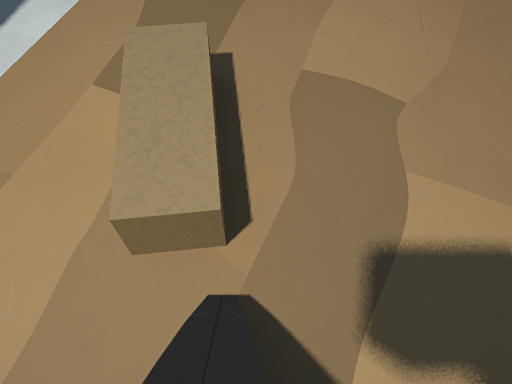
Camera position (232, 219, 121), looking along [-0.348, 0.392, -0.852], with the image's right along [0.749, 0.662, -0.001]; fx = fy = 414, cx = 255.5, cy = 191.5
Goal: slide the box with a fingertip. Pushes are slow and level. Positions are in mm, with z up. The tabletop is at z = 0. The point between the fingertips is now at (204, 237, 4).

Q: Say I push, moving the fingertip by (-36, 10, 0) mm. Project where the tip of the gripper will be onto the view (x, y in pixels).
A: (161, 214)

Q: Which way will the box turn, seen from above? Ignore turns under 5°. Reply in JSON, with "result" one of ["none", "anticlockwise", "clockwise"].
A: {"result": "clockwise"}
